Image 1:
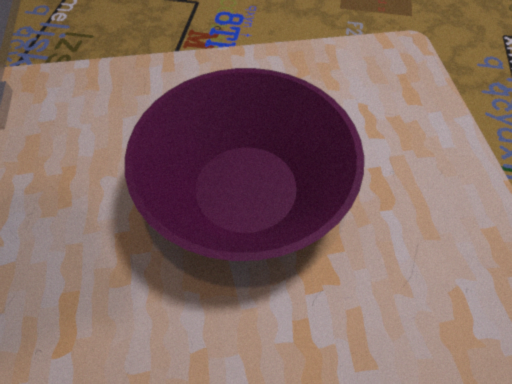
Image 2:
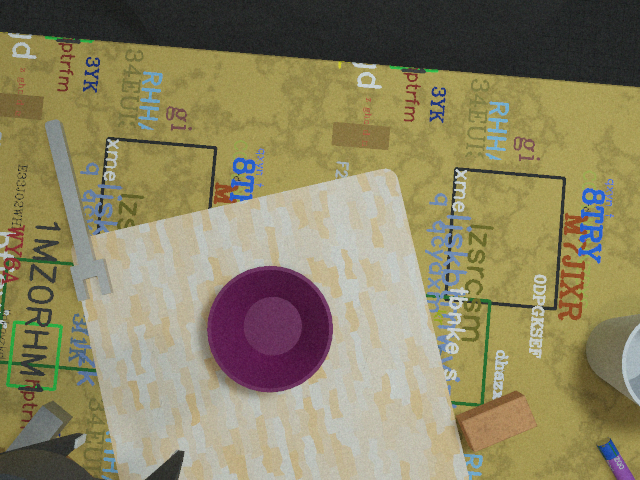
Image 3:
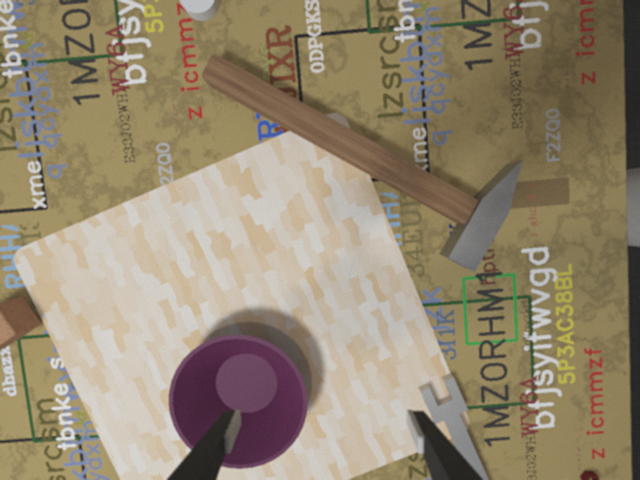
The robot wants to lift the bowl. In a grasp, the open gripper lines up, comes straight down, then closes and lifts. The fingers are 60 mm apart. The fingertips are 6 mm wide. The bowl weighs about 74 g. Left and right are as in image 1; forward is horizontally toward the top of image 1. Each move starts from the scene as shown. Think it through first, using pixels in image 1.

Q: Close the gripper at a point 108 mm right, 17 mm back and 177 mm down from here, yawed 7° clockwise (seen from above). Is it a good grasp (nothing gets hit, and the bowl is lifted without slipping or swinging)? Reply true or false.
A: Open fingertips: (231, 299) and (367, 353)
Their height above the table: 12 mm
Way in: clear.
Between the pads: nothing. They close 7 mm to the side of it.
Answer: false

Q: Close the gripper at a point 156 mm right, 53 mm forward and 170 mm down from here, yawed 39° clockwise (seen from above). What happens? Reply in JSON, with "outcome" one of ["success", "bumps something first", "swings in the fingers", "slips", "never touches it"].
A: Open fingertips: (345, 140) and (434, 220)
Their height above the table: 20 mm
Way in: a finger hits the bowl at (346, 118).
Answer: {"outcome": "bumps something first"}
